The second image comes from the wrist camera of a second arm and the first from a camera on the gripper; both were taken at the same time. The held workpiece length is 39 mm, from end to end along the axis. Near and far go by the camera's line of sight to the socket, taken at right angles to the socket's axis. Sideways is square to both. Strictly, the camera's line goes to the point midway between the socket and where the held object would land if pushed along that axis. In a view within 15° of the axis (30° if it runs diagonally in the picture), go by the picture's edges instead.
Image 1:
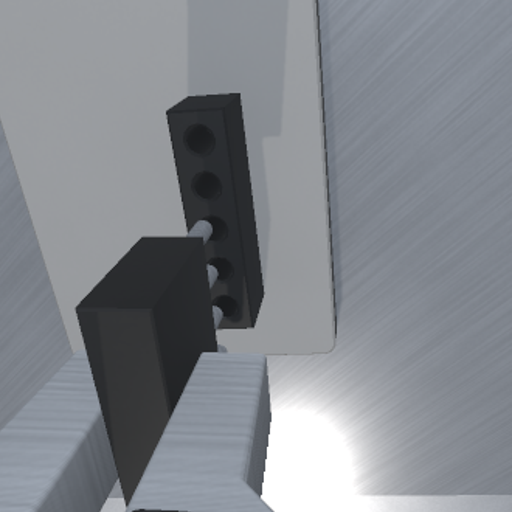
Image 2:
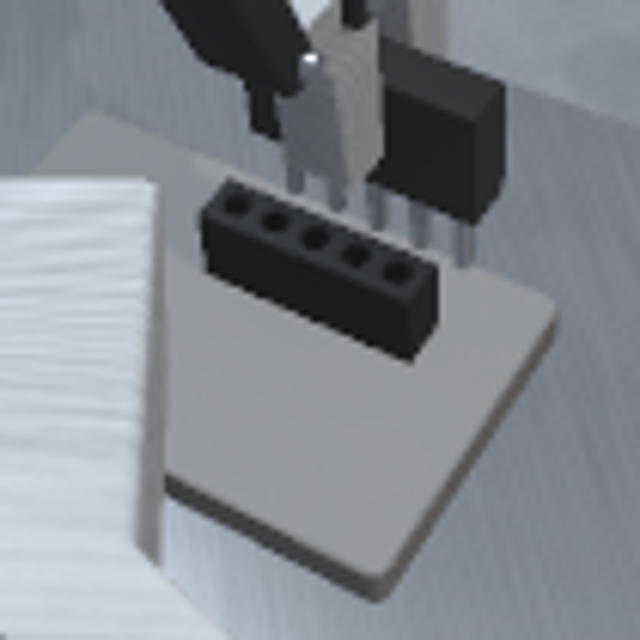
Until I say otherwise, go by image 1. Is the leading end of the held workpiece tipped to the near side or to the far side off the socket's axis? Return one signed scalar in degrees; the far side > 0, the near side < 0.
-1

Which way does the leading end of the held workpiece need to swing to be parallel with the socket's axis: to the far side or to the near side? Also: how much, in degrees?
1° to the far side

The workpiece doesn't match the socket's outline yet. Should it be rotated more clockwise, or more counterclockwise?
It should be rotated more counterclockwise.

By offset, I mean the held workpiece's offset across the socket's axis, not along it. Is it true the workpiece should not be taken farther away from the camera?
Yes

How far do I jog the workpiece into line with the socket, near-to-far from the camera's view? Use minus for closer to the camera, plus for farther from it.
-10.3 mm

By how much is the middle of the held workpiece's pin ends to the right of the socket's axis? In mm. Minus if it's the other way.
6.9

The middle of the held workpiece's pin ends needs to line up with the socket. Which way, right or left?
Left

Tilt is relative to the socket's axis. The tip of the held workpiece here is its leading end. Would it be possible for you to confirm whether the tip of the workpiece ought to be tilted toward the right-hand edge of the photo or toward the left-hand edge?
It ought to be tilted toward the left-hand edge.

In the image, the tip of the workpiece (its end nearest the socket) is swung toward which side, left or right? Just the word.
right
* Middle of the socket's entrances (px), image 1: x=213, y=230
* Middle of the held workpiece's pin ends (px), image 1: x=214, y=313
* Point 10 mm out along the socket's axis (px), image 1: x=201, y=249
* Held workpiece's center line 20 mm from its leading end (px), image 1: x=184, y=372
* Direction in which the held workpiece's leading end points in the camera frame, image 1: [0.10, -0.51, 0.85]
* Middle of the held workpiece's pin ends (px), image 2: x=378, y=224
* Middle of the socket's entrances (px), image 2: x=315, y=237
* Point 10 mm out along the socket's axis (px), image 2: x=312, y=198
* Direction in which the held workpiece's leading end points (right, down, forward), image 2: [0.12, 0.66, 0.74]
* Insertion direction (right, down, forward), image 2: [0.11, 0.68, 0.72]
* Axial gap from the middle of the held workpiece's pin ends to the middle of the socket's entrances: 9.8 mm
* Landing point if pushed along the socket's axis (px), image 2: x=379, y=263
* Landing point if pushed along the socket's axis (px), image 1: x=224, y=290

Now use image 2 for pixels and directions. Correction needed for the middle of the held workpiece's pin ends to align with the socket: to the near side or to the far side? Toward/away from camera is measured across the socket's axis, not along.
Far side

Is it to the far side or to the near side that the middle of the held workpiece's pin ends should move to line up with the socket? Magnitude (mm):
6.5 mm to the far side

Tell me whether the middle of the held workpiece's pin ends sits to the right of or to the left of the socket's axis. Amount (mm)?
10.6 mm right

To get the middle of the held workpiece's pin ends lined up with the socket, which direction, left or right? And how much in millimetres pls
10.6 mm left
